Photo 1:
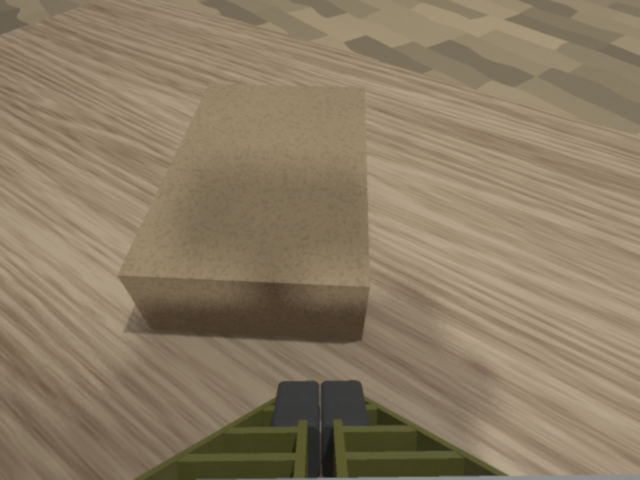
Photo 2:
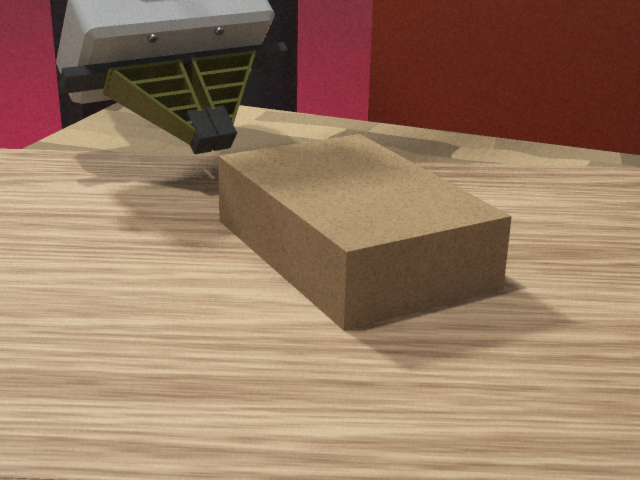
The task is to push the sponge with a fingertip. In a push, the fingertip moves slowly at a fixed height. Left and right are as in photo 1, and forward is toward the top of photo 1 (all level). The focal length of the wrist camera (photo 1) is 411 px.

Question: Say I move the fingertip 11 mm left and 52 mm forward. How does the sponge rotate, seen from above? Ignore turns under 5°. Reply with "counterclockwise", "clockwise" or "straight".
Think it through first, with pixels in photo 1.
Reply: The push goes from [320, 404] to [284, 240].
In photo 1, it goes mostly up.
The center of mass is at [273, 191]. Projected to the push's height, it's at [270, 171].
The push's line passes through the center of mass.
Pushing up, through the center of mass, slides it with almost no turn.
Answer: straight
